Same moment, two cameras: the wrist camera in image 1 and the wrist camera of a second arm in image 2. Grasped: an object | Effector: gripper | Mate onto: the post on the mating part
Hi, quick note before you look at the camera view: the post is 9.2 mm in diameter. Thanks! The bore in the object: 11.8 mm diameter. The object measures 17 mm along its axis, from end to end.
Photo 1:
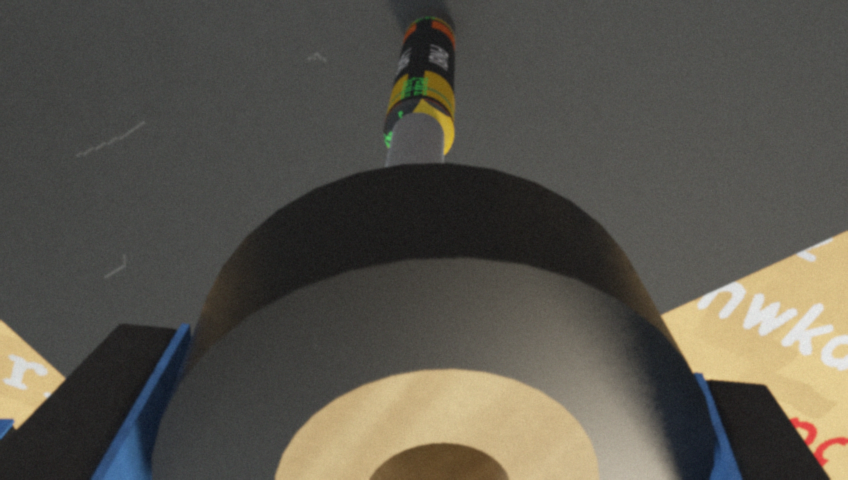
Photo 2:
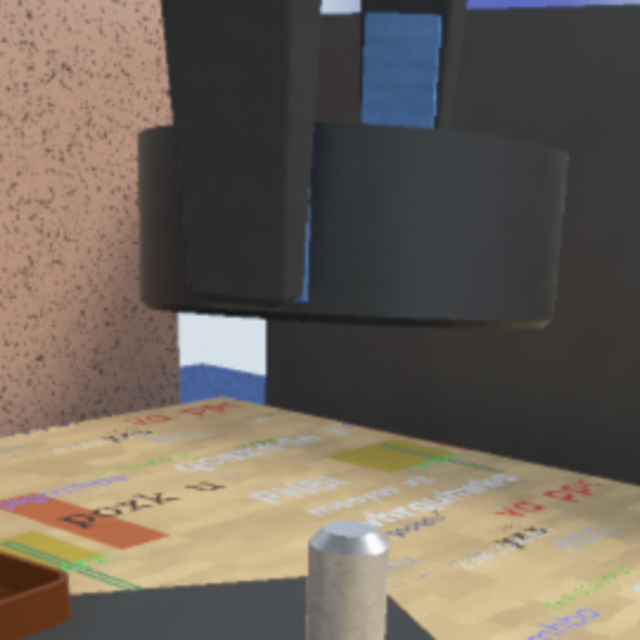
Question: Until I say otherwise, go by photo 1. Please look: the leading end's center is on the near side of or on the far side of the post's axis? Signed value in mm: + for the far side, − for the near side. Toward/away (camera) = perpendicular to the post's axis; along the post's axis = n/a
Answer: -3

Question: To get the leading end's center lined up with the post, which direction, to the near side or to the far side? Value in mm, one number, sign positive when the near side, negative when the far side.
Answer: -3

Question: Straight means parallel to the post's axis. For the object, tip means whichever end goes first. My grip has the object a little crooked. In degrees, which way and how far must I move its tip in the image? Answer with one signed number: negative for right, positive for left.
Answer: -5.0°

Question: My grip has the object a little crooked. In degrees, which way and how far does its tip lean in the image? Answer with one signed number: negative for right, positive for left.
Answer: 5.0°

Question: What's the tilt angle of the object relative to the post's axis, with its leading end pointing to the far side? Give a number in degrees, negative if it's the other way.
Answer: +1.7

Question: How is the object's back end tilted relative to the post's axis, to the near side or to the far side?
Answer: near side
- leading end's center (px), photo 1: (426, 365)
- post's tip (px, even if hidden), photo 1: (403, 263)
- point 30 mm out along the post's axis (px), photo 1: (382, 436)
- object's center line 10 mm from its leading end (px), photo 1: (433, 438)
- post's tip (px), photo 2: (350, 528)
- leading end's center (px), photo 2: (346, 316)
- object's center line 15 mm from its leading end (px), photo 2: (352, 166)
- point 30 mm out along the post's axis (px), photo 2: (363, 246)
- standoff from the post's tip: 23 mm
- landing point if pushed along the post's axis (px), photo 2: (338, 517)
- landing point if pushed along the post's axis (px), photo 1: (433, 248)

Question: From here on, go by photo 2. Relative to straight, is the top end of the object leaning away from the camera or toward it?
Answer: It leans 5.3 degrees away from the camera.

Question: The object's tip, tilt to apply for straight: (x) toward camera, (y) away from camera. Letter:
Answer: y
